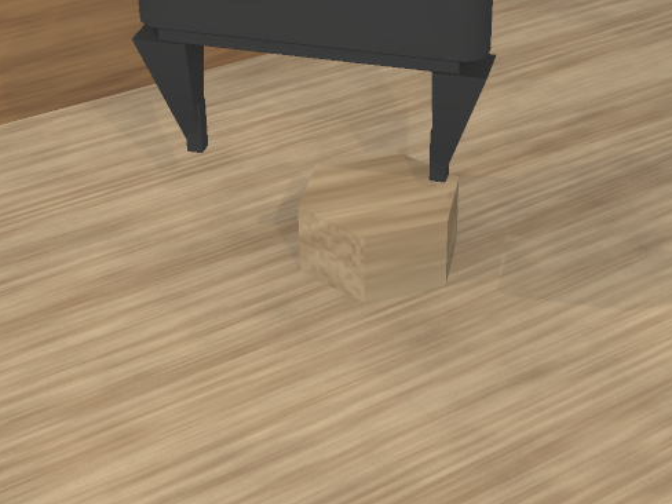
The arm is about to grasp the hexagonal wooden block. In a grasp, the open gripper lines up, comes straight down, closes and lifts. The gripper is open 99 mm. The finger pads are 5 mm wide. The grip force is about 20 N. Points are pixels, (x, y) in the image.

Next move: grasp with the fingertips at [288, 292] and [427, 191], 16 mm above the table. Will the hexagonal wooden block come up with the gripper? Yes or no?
Yes
